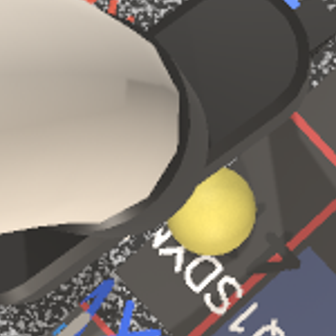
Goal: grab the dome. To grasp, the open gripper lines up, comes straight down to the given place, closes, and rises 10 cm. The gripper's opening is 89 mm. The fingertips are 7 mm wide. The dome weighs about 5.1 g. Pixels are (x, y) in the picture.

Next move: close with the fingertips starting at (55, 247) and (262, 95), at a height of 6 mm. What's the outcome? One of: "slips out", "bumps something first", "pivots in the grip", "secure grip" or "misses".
misses
